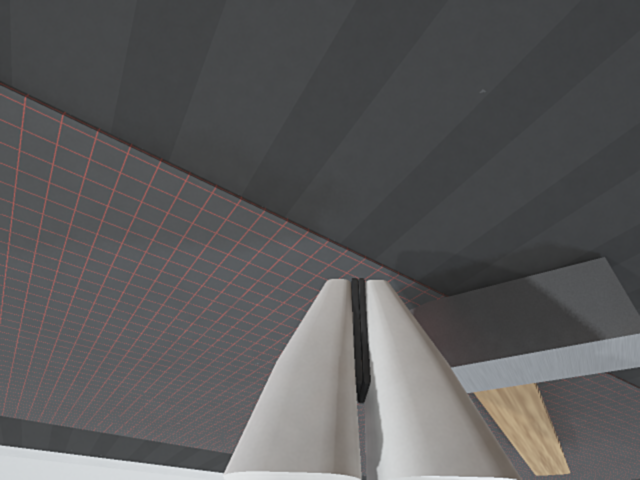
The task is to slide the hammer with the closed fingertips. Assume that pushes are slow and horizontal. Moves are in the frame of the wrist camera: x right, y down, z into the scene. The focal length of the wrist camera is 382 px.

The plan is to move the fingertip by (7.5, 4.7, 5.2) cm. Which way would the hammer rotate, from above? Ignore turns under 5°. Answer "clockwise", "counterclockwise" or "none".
none
